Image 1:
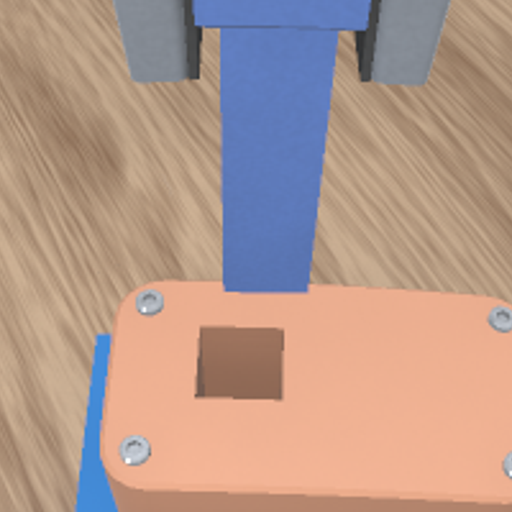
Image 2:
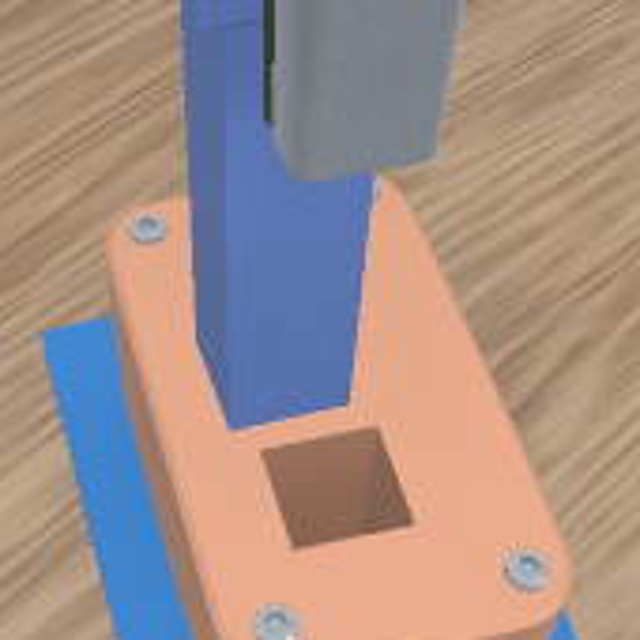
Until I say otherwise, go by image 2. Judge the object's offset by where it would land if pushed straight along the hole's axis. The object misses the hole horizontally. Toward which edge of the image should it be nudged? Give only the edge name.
right
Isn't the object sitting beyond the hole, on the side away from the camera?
Yes
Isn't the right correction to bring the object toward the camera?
Yes
